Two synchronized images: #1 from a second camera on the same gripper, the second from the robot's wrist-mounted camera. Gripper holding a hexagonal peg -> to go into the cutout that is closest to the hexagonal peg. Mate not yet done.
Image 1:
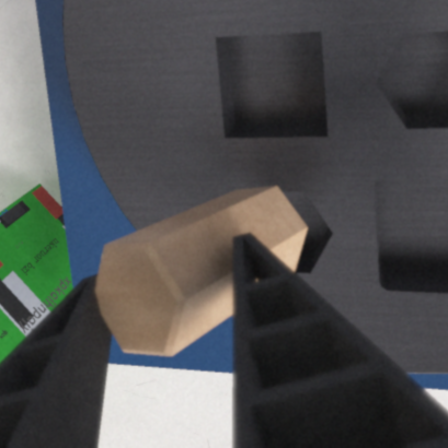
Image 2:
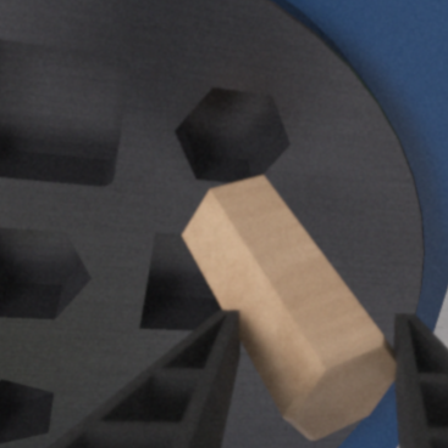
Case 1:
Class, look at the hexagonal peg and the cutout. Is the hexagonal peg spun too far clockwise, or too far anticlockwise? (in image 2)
anticlockwise
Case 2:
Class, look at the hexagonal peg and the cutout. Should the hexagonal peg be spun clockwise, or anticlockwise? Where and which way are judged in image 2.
clockwise
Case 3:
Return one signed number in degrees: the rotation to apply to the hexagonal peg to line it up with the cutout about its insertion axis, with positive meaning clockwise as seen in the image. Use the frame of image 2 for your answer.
11.0
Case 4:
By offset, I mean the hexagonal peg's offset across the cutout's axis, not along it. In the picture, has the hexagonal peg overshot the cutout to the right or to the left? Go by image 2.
It has overshot to the left.
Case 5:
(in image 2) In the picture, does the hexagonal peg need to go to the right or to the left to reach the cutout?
It needs to go to the right.
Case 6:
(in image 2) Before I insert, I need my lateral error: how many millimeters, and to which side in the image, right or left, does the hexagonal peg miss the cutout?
2.5 mm, left
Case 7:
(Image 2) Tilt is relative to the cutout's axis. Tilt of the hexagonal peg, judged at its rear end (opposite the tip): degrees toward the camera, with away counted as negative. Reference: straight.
-13.3°
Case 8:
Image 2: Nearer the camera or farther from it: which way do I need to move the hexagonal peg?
Nearer the camera.
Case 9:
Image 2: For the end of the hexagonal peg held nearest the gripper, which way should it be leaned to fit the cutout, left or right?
left
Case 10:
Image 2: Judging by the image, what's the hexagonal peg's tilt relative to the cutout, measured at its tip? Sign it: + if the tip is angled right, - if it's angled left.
-17.1°
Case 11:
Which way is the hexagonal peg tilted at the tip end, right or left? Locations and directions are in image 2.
Left
